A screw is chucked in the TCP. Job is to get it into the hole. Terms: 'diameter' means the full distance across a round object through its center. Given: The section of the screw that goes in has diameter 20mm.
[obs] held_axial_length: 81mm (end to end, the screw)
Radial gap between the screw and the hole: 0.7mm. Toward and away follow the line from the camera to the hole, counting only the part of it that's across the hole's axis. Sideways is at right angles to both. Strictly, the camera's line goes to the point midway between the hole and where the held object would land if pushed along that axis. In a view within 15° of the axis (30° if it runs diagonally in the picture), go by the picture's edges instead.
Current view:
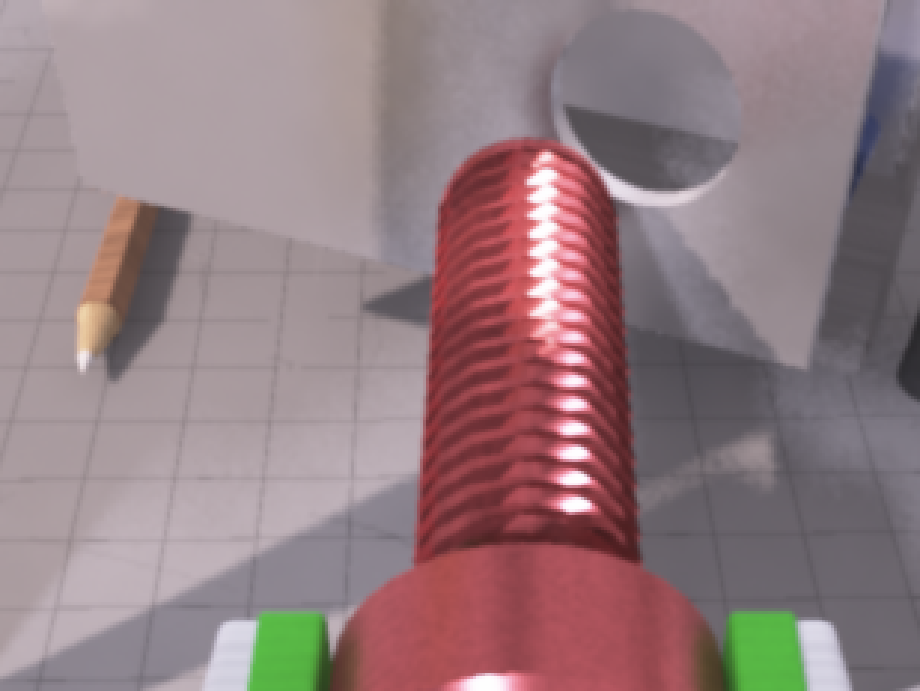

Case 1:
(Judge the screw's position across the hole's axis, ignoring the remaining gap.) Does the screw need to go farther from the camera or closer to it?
Closer to the camera, by 13 mm.

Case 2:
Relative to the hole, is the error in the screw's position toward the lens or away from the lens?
Away from the lens

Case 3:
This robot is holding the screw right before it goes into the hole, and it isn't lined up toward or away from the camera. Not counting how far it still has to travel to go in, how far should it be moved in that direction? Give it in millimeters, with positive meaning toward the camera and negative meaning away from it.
+13 mm

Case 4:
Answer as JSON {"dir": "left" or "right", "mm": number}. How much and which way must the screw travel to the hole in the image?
{"dir": "right", "mm": 4}

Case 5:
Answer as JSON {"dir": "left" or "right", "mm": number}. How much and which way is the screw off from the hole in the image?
{"dir": "left", "mm": 4}

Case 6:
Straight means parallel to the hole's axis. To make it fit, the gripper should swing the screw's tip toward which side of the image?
Right

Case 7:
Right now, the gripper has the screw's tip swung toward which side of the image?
Left

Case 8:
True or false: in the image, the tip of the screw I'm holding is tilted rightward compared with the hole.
False
